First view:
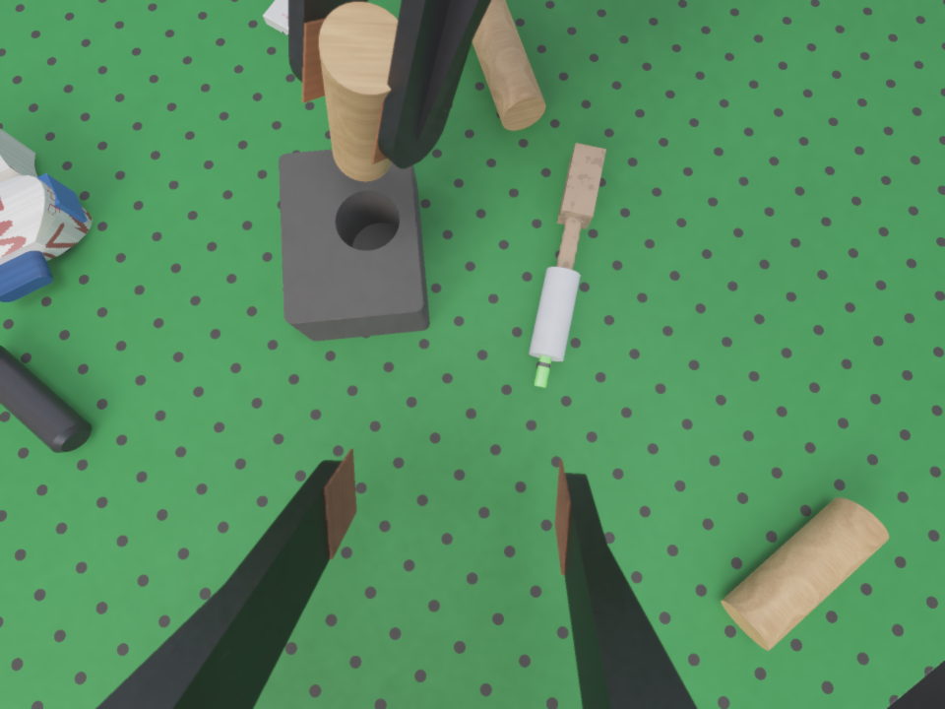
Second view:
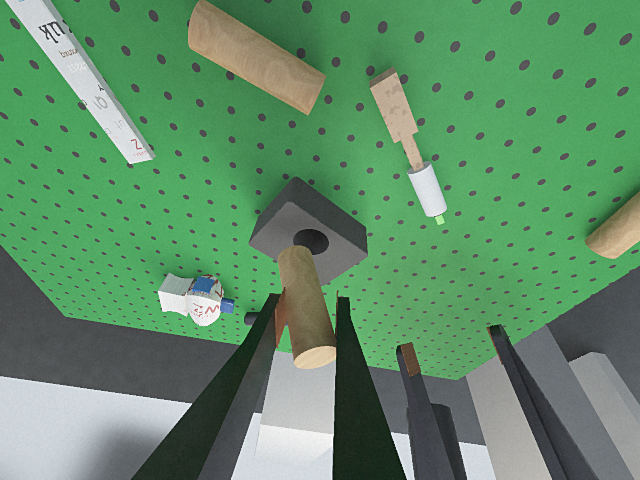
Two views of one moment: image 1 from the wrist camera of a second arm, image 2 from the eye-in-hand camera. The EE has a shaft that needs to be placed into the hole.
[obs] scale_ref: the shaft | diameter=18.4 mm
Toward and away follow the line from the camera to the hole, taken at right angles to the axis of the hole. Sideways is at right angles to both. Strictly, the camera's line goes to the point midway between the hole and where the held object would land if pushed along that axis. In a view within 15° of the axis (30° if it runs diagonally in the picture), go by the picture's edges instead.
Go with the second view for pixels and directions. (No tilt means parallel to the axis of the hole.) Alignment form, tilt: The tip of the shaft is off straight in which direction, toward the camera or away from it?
The tip is off straight by 3° away from the camera.
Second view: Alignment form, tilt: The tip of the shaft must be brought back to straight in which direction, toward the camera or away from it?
The tip must be brought back 3° toward the camera.
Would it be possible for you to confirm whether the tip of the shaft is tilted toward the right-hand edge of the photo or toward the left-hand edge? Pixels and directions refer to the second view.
It is tilted toward the left-hand edge.
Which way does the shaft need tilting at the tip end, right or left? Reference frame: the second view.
Right
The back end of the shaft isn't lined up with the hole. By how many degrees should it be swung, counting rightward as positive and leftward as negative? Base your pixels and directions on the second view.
-17°
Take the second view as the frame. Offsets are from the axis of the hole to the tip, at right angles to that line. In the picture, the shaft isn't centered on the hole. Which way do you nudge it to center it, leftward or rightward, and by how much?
Rightward, 8 mm
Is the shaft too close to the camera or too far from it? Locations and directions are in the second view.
Too close
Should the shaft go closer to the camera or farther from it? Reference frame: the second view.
Farther
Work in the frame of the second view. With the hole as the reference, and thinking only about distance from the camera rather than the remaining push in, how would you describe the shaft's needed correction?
Further from the camera
